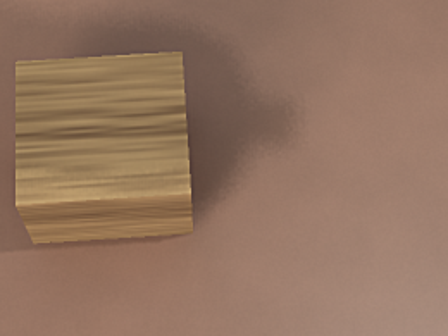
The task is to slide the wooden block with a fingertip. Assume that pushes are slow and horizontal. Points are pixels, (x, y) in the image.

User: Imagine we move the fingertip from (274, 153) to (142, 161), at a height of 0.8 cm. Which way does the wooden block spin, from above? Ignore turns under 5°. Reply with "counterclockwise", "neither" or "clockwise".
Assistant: neither
